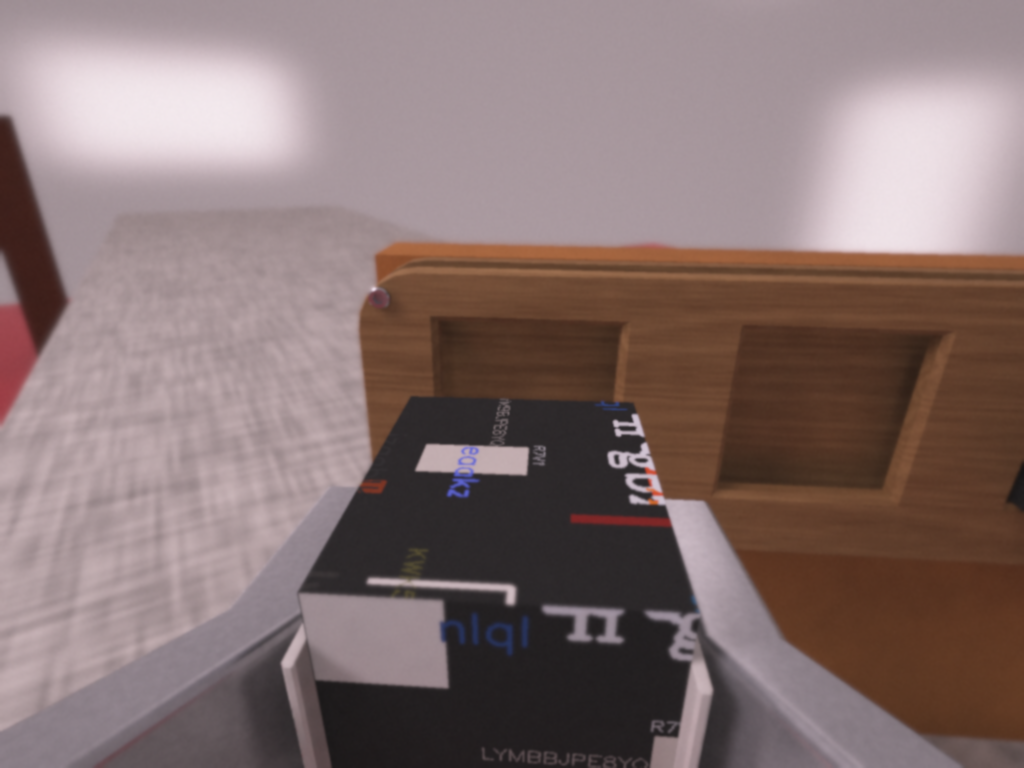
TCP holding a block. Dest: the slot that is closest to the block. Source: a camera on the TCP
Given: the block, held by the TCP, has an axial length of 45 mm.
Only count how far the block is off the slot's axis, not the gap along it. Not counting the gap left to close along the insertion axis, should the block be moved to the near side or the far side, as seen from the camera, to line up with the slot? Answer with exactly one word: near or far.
near
